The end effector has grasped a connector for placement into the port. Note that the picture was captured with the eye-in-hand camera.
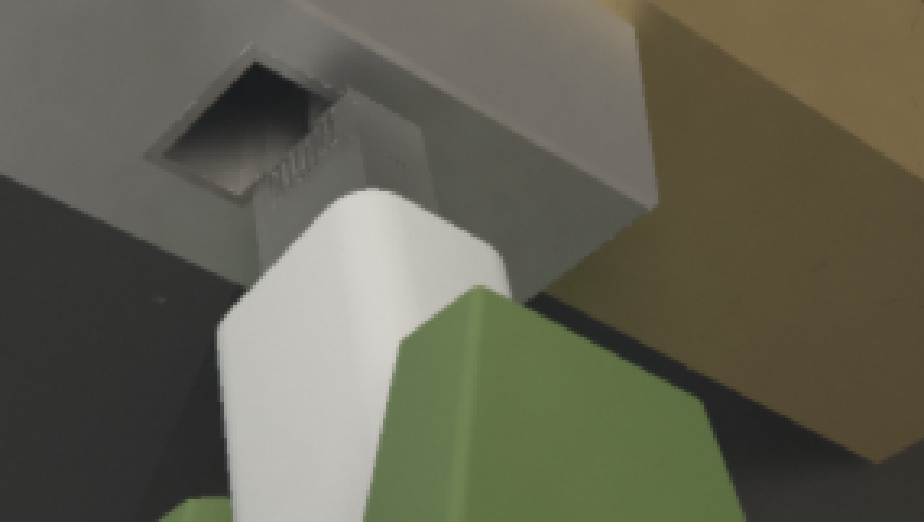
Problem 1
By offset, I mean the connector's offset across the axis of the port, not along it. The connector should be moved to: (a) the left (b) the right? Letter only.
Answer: a
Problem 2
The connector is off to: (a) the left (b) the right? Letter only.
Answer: b
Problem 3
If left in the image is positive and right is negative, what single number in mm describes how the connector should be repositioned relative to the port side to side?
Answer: +6.5 mm
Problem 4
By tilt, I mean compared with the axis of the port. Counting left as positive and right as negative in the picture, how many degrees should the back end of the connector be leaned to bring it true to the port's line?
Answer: 6°
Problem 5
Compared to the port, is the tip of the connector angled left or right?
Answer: Left.
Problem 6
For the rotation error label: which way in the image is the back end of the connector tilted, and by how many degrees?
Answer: Right, 6°
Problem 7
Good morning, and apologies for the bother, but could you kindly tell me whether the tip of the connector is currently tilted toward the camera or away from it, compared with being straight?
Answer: Away
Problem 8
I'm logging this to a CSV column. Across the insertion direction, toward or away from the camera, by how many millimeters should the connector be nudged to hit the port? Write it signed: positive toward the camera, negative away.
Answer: -0.6
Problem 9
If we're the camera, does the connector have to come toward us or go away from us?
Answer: away from us
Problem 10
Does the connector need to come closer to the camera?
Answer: No.
